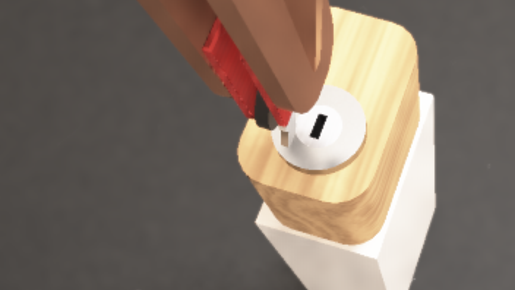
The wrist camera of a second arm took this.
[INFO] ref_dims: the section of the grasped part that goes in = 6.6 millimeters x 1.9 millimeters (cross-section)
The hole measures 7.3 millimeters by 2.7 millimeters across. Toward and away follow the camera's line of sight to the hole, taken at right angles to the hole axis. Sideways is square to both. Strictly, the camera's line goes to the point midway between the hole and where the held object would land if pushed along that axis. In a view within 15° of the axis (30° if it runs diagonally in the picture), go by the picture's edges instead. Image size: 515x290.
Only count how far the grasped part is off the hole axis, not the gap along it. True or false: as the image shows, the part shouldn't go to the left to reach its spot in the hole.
True
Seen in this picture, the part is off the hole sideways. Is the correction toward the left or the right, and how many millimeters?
Toward the right, 8.7 mm
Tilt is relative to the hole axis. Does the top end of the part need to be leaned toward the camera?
No
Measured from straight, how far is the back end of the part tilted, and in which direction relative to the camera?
6°, toward the camera
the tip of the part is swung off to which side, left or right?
left
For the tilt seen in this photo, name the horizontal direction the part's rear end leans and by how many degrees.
Right, 7°
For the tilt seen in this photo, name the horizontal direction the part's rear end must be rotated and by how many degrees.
Left, 7°
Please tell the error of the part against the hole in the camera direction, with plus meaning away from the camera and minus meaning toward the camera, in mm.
-0.9 mm
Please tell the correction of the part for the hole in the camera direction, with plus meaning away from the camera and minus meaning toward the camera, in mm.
+0.9 mm
